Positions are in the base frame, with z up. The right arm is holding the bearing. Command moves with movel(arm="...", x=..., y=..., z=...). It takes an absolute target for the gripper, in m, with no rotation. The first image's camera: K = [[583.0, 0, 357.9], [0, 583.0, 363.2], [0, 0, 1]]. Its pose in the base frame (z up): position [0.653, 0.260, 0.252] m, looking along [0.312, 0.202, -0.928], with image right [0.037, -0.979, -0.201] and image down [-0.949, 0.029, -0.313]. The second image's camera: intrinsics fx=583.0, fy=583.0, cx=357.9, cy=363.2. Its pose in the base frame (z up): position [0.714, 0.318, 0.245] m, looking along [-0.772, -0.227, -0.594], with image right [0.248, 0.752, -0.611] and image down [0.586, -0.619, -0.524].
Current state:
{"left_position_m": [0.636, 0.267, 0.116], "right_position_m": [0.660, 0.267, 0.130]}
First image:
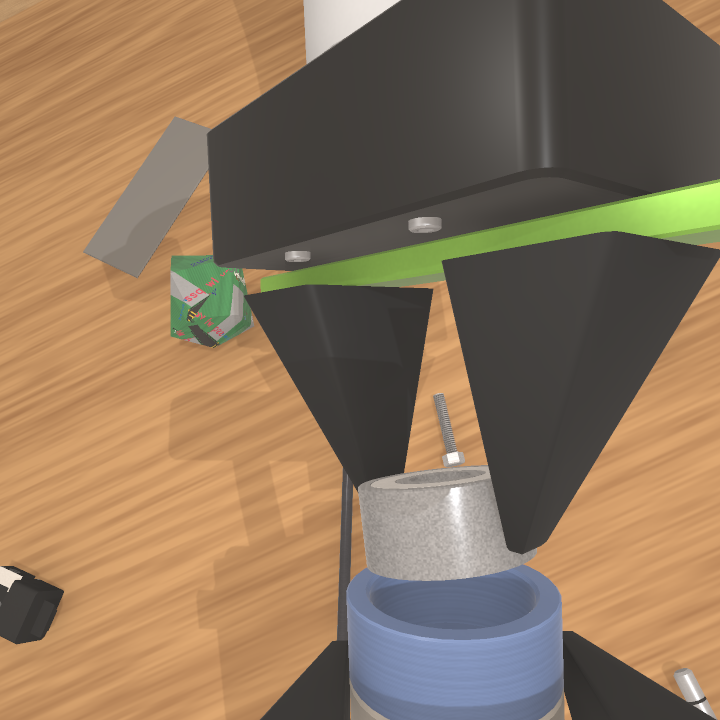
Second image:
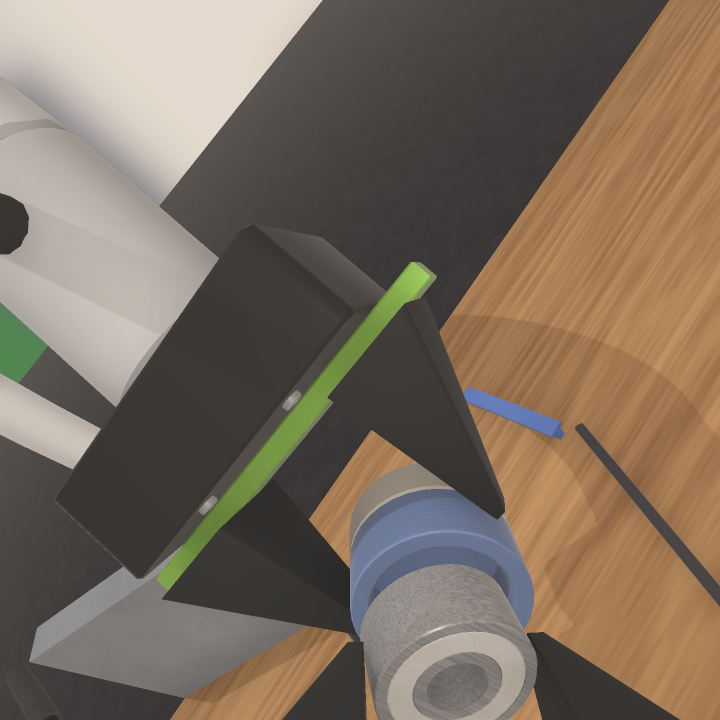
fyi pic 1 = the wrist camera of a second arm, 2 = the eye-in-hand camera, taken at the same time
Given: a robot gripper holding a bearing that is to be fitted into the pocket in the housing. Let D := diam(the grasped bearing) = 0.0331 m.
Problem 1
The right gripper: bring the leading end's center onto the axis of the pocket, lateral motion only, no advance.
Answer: movel(arm="right", x=0.661, y=0.267, z=0.126)
